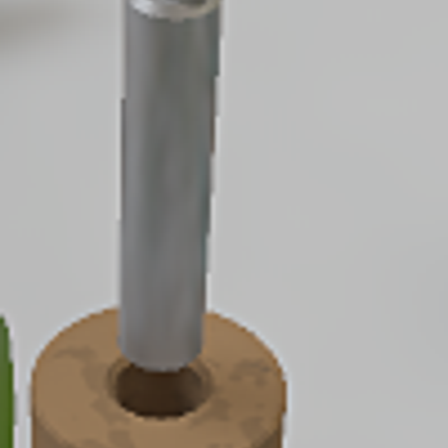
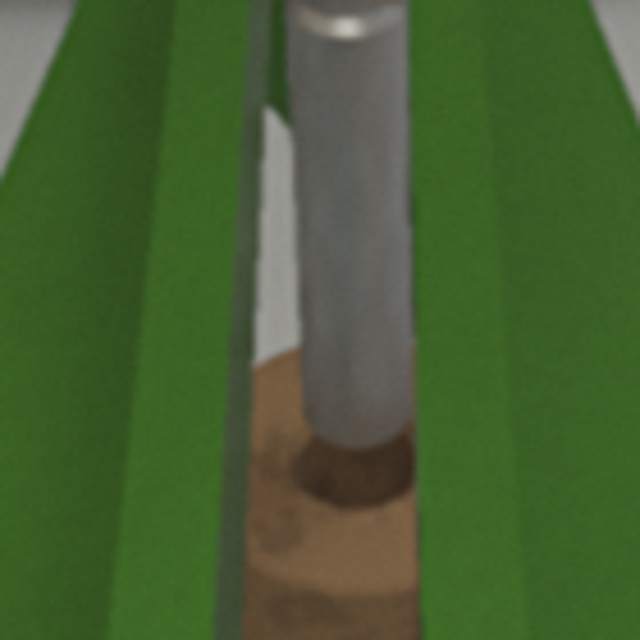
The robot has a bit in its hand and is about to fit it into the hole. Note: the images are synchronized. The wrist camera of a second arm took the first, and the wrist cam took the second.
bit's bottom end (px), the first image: (160, 348)
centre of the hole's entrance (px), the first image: (159, 382)
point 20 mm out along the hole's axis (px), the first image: (167, 195)
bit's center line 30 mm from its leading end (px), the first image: (171, 43)
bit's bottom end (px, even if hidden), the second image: (357, 412)
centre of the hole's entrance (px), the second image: (357, 455)
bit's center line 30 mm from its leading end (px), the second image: (348, 55)
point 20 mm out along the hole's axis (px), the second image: (350, 229)
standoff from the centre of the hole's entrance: 3.9 mm
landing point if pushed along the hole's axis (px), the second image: (358, 454)
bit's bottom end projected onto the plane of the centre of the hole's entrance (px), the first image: (158, 382)
